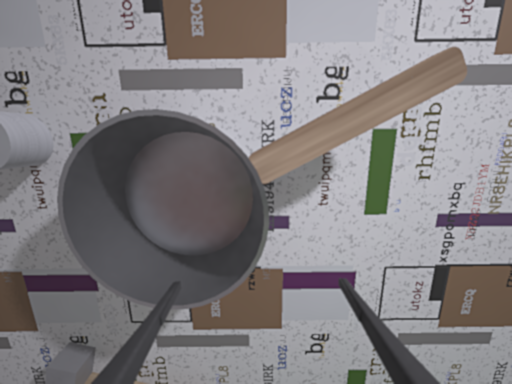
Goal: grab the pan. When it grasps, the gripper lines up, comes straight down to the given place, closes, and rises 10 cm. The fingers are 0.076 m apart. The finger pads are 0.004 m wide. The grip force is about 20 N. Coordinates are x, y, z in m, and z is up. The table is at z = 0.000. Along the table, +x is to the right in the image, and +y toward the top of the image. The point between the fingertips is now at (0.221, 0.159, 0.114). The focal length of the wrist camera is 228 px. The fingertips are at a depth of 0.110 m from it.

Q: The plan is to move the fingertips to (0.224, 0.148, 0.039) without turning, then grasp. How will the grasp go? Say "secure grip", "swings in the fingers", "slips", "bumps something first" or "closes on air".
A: swings in the fingers

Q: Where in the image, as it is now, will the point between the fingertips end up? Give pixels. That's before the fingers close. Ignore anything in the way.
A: (261, 237)
